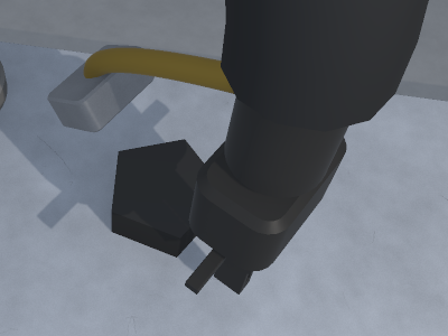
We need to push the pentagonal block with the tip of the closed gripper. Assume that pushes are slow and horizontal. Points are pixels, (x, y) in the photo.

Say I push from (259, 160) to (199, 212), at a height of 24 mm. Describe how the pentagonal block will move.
It slides, and turns clockwise by about 30° (seen from above).
